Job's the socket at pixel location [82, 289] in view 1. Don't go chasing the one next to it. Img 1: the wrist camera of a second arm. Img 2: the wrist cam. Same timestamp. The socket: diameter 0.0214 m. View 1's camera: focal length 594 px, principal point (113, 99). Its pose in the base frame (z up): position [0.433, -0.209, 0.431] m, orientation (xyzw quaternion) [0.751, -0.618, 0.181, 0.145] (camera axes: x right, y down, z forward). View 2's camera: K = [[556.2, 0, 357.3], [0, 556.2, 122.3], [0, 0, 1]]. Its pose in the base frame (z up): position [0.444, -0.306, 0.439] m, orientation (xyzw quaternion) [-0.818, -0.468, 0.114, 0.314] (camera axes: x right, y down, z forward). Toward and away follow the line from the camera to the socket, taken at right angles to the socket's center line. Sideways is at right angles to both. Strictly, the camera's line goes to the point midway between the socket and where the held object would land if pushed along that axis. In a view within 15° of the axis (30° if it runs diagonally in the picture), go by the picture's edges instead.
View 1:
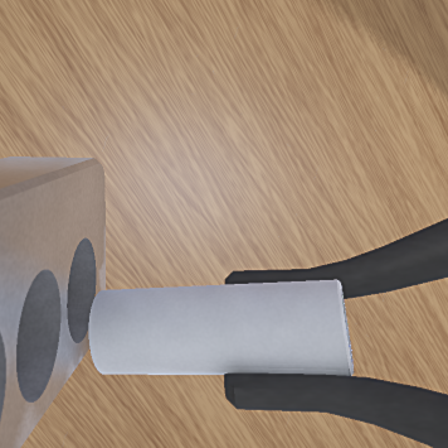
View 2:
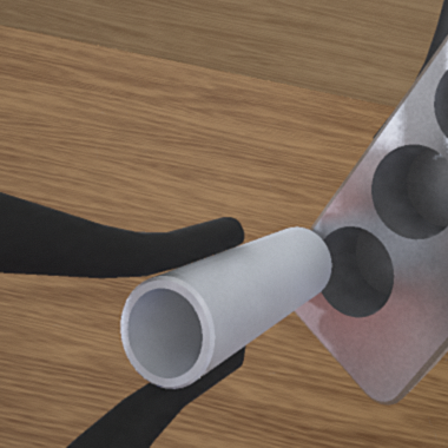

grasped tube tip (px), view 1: (104, 331)
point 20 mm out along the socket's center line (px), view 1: (176, 296)
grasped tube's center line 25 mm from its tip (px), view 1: (214, 328)
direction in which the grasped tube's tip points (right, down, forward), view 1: [-0.93, 0.15, 0.34]
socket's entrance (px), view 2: (353, 271)
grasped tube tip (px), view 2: (298, 263)
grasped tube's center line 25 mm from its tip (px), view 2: (247, 289)
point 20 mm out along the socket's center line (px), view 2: (306, 291)
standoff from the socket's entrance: 0.3 cm
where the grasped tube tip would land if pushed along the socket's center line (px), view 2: (304, 261)
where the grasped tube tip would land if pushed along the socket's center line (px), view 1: (92, 330)
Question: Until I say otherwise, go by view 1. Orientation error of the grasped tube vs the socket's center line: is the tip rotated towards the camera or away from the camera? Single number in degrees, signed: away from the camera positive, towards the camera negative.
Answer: +9
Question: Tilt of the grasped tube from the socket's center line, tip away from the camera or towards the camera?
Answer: away
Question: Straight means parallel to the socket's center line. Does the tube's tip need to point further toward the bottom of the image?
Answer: No
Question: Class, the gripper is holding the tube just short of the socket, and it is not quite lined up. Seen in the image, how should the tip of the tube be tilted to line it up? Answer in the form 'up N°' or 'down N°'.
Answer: up 6°
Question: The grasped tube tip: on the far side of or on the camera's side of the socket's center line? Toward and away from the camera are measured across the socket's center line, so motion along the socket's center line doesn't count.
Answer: far side
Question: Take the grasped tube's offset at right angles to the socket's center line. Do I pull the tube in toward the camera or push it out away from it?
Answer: Pull it in toward the camera, 11 mm.
